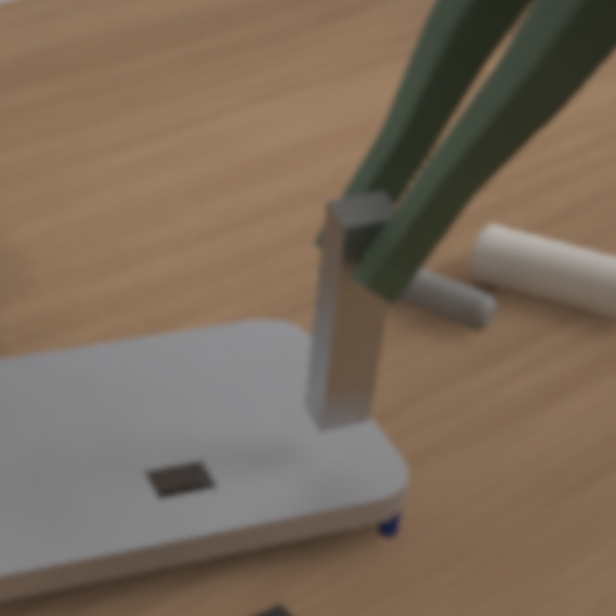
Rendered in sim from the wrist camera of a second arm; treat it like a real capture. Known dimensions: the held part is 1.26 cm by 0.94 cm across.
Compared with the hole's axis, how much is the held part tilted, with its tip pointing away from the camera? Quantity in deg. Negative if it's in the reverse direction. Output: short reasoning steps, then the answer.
If it were straight, the held part would be seen about 56° from end-on
It's seen about 48° from end-on
Its back end leans 56 - 48 = 8° towards the camera, so its tip points away from the camera
=> 8

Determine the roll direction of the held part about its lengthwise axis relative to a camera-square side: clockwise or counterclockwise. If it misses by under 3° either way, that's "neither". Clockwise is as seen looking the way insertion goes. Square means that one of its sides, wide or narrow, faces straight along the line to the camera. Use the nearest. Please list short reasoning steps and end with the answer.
Across its tip, its midline runs from (311, 419) to (361, 408)
Square to the camera, that would run from (309, 410) to (363, 417)
So it's rolled about 29° counterclockwise
=> Counterclockwise

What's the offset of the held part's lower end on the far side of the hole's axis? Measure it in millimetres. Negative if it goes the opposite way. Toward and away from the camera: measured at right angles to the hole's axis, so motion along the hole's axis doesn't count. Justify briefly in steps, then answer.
Tip at (336, 413), hole at (180, 479)
Gap along the axis ≈ 12.0 mm
Pushed straight in, it lands at (332, 456)
Its miss has a component of 31.6 px away from the camera
Scale that way ≈ 2.52 px/mm
Offset = 31.6 / 2.52 = 12.5 mm
=> 12.5

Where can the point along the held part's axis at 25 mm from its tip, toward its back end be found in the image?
(348, 326)

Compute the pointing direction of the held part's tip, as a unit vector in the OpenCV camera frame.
[-0.05, 0.61, 0.79]

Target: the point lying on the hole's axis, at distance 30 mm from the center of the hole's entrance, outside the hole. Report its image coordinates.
(181, 367)
